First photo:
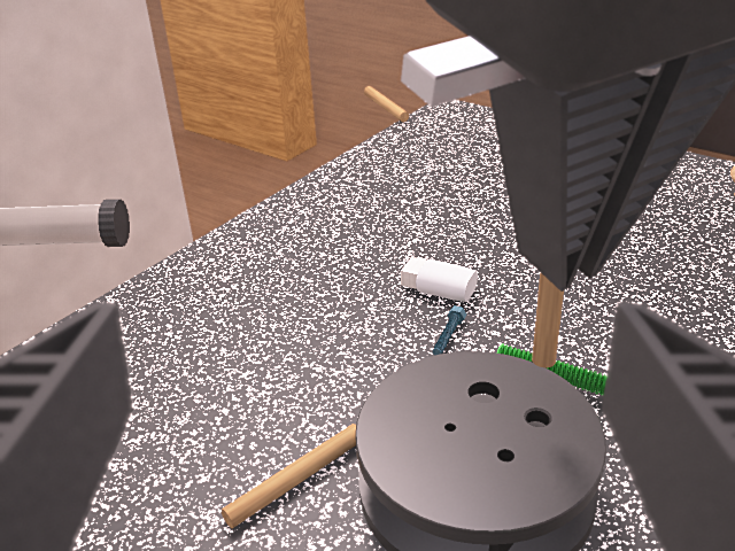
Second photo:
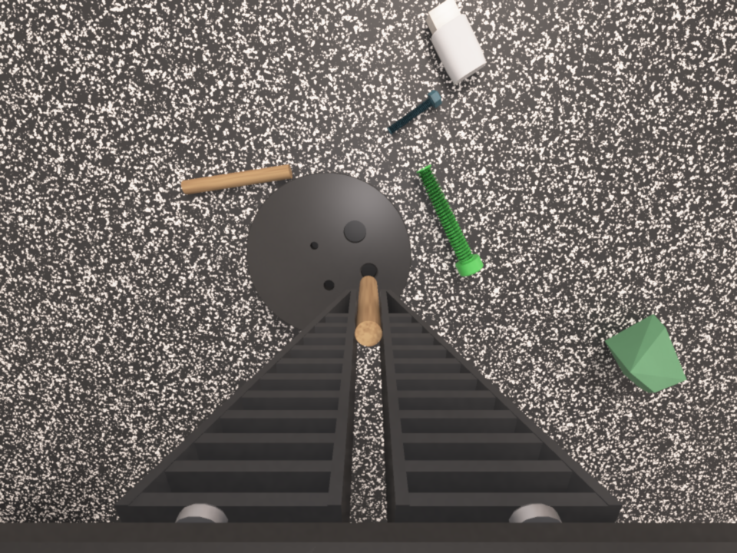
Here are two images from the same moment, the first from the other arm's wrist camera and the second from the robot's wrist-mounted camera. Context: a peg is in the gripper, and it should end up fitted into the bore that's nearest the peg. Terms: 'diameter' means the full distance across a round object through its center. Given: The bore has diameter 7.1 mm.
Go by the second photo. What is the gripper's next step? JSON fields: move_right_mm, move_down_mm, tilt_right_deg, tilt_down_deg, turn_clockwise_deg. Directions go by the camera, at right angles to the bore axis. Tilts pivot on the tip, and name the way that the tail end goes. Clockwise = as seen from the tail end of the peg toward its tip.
{"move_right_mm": 0.2, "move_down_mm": -0.1, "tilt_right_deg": 0, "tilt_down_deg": 0, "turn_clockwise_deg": 0}
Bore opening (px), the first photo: (537,417)
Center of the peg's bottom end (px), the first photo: (543,360)
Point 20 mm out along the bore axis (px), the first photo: (543,366)
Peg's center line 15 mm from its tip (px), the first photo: (548,317)
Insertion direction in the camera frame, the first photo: [0.04, 0.83, 0.56]
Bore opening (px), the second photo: (368,272)
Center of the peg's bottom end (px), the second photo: (368,284)
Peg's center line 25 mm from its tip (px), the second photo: (368,302)
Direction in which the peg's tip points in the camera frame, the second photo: [0.00, -0.21, 0.98]
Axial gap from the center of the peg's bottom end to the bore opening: 22.6 mm
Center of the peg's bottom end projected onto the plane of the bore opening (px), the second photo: (368,272)
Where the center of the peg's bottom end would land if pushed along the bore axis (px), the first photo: (537,417)
